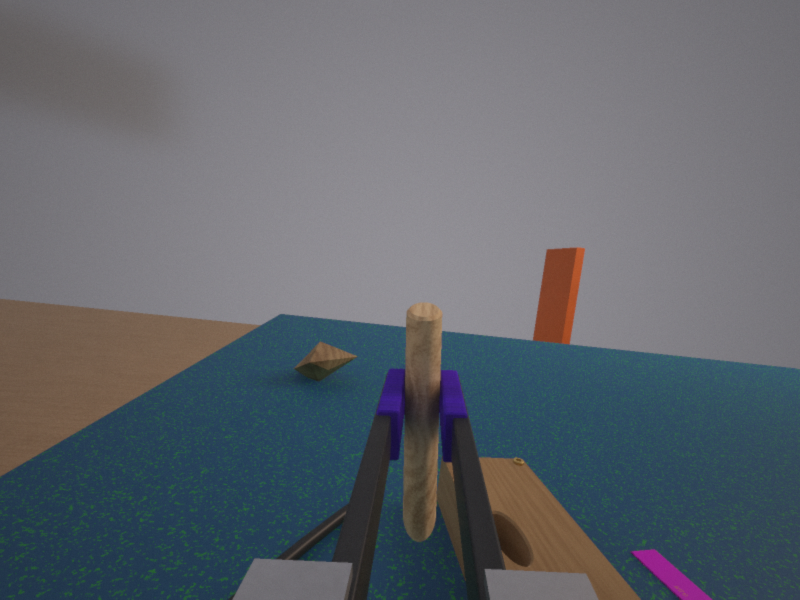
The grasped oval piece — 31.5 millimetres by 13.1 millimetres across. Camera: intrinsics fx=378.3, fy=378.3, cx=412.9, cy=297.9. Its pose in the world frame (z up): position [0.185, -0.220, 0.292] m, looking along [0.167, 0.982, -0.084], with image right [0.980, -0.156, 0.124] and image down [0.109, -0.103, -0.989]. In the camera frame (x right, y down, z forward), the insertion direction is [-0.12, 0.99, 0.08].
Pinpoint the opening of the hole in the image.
(508, 535)
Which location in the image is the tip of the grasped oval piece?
(419, 513)
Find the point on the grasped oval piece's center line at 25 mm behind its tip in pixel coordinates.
(420, 455)
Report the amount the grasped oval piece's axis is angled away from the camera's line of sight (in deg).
52
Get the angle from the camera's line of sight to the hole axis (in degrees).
56
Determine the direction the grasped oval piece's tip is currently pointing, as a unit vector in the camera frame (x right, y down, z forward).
[-0.02, 0.99, 0.15]
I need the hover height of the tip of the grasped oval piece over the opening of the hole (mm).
15
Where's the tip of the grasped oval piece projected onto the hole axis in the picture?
(513, 502)
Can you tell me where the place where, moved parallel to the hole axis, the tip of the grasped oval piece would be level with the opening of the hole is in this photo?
(414, 549)
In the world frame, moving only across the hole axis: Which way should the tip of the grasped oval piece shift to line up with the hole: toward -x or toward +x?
+x
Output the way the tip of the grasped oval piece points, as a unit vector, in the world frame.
[0.11, 0.05, -0.99]
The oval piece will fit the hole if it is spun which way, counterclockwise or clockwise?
counterclockwise
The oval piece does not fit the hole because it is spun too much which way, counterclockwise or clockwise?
clockwise
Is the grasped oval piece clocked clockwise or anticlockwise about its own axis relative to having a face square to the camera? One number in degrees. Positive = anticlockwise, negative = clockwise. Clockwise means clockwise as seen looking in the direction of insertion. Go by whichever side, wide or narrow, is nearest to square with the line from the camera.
0
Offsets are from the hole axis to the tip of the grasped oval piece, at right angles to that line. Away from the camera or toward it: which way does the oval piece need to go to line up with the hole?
away
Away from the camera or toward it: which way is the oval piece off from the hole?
toward
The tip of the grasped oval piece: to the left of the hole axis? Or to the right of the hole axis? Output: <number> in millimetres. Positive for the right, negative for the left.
-38
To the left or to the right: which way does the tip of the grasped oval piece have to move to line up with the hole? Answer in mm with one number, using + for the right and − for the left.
38
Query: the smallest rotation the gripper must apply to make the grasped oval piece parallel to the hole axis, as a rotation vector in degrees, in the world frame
[-3, 7, 0]
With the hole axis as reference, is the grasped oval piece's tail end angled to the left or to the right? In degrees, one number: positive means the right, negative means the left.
-5
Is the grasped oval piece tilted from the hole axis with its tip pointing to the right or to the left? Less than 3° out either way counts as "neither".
right
